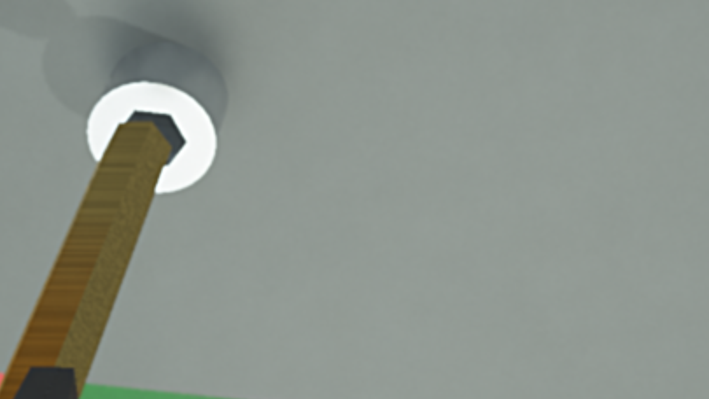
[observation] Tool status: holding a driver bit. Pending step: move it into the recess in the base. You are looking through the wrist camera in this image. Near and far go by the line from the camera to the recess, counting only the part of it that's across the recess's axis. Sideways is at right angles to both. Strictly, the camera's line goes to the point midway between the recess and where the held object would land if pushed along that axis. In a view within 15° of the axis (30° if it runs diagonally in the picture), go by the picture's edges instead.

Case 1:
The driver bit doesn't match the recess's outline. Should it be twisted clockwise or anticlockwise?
clockwise

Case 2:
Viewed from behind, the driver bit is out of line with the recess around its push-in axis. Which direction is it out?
Counterclockwise

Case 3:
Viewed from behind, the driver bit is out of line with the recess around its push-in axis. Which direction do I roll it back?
Clockwise

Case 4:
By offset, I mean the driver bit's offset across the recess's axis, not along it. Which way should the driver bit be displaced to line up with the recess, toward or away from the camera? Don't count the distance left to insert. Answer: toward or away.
away

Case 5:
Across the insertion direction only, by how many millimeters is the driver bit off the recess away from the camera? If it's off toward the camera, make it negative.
-3 mm

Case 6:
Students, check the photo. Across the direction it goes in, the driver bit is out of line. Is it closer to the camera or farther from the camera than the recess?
Closer
